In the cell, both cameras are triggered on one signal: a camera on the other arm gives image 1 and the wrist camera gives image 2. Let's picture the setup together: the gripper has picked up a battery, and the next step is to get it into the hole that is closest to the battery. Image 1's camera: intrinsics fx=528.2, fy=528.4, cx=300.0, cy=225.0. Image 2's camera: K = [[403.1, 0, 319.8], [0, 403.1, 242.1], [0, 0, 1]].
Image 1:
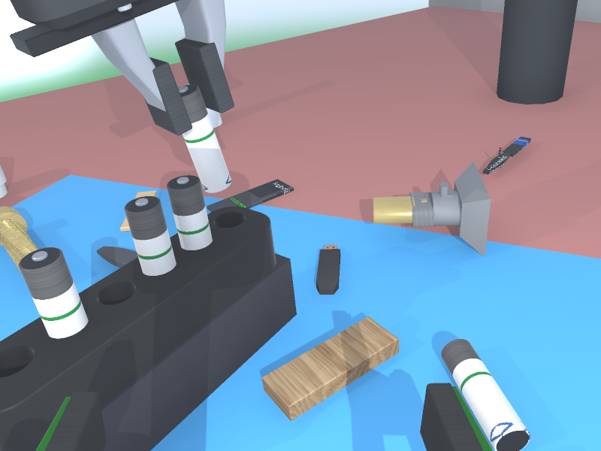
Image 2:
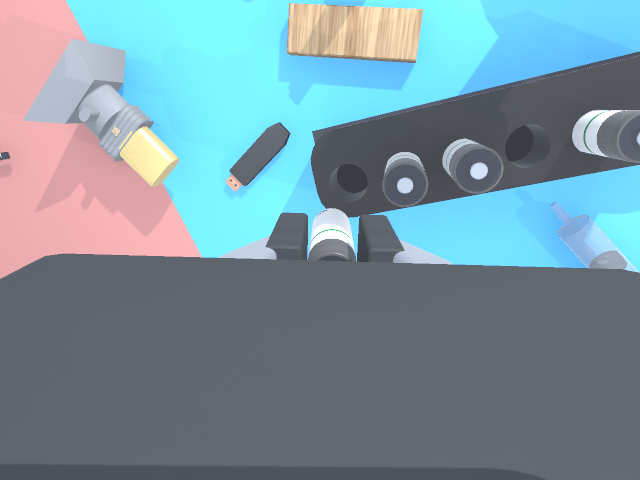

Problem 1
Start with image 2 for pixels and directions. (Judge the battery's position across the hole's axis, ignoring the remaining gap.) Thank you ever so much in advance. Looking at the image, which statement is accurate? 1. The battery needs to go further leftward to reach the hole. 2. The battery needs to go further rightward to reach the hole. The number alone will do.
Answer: 2

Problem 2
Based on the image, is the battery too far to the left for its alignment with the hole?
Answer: Yes

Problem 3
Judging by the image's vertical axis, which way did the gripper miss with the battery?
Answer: Down

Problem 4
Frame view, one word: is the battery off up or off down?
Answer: down

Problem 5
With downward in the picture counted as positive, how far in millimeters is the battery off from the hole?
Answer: +14.5 mm

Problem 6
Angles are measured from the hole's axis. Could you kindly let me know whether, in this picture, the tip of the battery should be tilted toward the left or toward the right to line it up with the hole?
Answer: The tip should be tilted toward the right.

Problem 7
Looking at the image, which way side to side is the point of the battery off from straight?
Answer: Left
